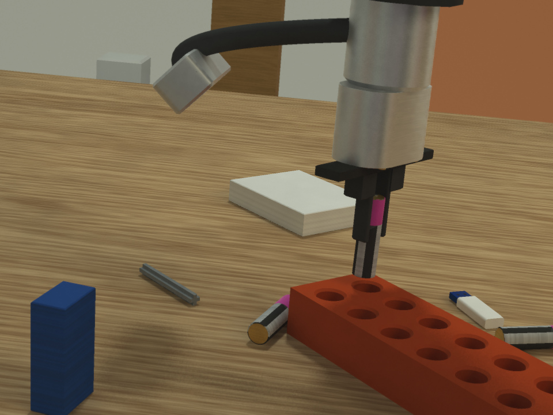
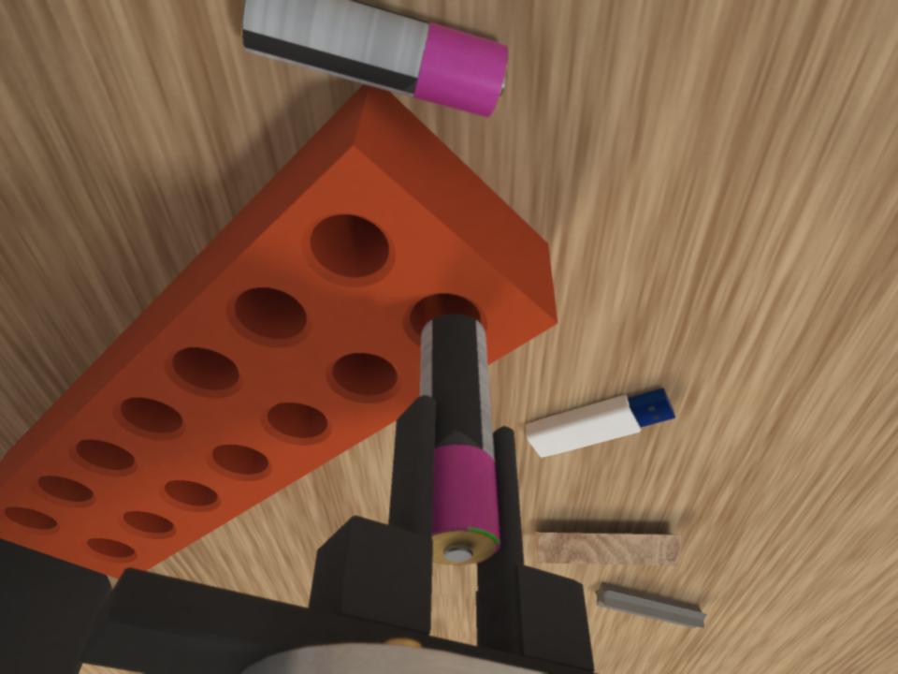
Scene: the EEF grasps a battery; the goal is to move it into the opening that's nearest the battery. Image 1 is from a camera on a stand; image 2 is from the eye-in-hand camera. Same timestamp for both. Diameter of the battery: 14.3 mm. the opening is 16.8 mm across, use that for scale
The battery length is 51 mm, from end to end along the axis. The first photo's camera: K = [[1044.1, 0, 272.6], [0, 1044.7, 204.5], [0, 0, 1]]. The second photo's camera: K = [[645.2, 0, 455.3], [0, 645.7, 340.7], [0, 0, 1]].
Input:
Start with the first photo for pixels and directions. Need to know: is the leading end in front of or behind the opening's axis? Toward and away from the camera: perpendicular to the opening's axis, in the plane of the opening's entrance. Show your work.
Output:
The first photo: leading end at (363, 274), opening at (367, 286)
The second photo: leading end at (453, 335), opening at (445, 324)
Let g be the gap along the axis, d the offset away from the first photo's camera, and s the offset to the right in the first photo
s ≈ -3.0 mm
In the first photo it looks 6.8 mm out along the axis: 0.93 g + 0.37 d = 6.8
In the second photo it looks 2.0 mm across the axis (right is positive): 1.0 d + 0.06 s = 2.0
Solving: g = 6.4 mm, d = 2.2 mm
Final answer: behind
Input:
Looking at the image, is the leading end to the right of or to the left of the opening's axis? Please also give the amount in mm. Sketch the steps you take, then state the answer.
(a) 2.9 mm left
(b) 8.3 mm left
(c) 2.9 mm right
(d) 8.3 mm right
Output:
Leading end at (363, 274), opening at (367, 286)
Gap along the axis ≈ 6.4 mm
Pushed straight in, it lands at (362, 284)
Its miss has a component of 4.8 px to the left
Scale that way ≈ 1.64 px/mm
Offset = 4.8 / 1.64 = 2.9 mm
Final answer: a
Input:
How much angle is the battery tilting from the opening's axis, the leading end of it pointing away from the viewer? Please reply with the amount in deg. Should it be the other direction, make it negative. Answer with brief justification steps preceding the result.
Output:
Leading end at (363, 274)
30 mm back along its center line: (369, 228)
If it were straight, that would be at (368, 228)
The difference has a component of 0.7 px away from the viewer
At about 0.53 px/mm, that's 0.7 / 0.53 = 1.3 mm
Its rear end leans asin(1.3 / 30) = 2° that way, so its leading end points toward the viewer
Final answer: -2
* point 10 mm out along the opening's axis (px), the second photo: (443, 356)
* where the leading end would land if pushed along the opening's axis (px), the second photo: (454, 315)
